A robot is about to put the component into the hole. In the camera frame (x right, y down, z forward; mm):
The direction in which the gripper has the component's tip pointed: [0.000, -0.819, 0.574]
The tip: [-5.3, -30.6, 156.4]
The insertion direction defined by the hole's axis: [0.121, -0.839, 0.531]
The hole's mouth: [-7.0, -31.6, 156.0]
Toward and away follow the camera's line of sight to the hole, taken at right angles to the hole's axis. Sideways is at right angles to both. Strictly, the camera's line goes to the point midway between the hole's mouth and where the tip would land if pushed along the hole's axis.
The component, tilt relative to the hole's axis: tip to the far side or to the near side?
Far side
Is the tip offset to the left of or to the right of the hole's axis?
Right
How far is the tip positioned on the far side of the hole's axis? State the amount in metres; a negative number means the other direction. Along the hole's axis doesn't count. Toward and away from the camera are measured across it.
0.0006
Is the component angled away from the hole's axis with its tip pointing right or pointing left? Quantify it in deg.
Left, 6 degrees
